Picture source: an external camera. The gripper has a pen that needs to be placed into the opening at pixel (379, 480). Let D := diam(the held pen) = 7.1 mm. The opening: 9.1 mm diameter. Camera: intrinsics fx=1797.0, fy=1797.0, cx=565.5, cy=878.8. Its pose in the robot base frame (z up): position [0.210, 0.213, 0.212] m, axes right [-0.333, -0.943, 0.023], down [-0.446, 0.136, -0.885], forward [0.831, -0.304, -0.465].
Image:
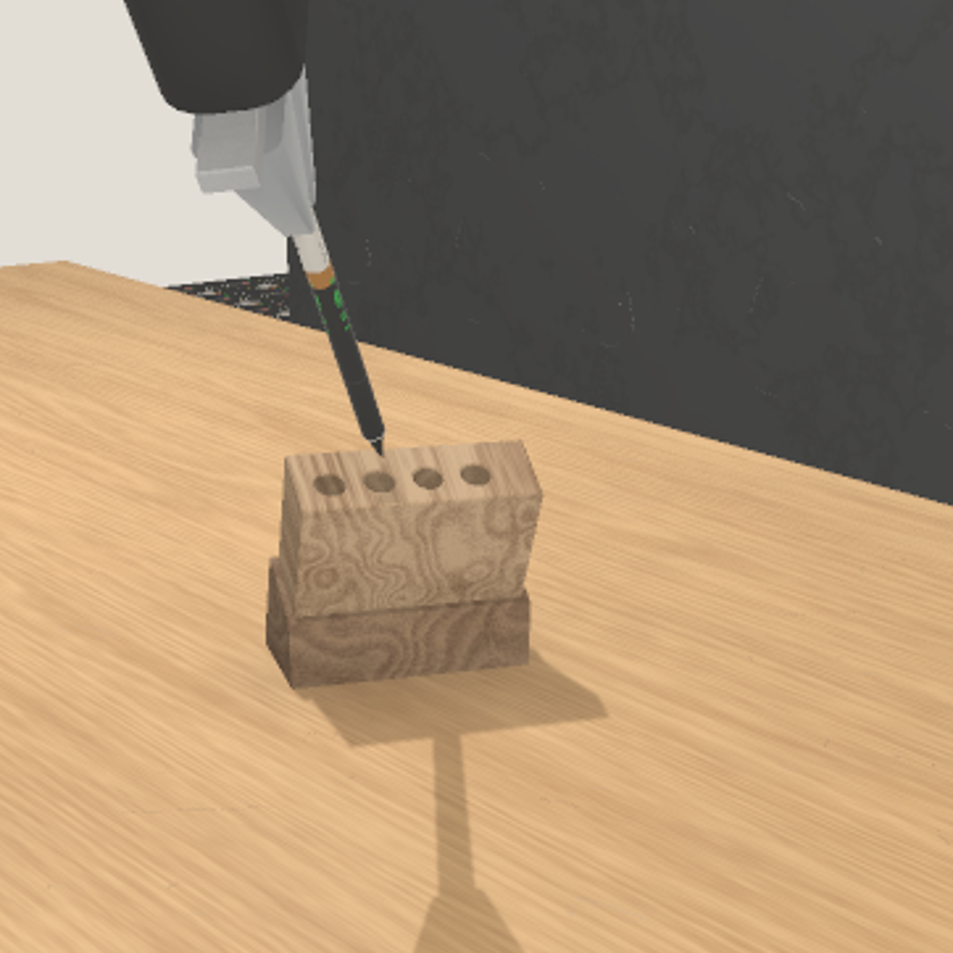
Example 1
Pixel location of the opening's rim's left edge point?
(364, 478)

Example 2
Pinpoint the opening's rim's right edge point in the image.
(395, 483)

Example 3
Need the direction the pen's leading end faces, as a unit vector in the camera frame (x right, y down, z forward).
[0.13, 0.43, 0.89]

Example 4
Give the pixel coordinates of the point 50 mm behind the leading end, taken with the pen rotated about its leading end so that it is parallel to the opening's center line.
(398, 318)

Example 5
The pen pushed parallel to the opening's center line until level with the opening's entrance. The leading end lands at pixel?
(381, 460)

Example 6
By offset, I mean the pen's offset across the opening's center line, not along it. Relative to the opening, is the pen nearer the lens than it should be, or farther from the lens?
Farther

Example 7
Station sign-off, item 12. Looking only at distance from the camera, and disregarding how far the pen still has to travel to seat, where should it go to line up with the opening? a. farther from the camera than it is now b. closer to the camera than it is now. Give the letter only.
b

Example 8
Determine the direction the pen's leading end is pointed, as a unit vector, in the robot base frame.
[0.51, -0.33, -0.80]

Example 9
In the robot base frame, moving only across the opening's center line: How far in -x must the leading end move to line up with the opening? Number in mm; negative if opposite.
7.8

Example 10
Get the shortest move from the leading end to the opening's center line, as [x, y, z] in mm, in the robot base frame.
[-7.8, 2.7, -4.0]

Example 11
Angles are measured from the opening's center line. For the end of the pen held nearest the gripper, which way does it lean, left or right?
left

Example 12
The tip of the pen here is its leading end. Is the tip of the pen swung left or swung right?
It's swung right.

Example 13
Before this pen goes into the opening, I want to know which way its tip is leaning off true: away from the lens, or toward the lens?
Away from the lens

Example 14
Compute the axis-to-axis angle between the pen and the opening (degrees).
20 deg
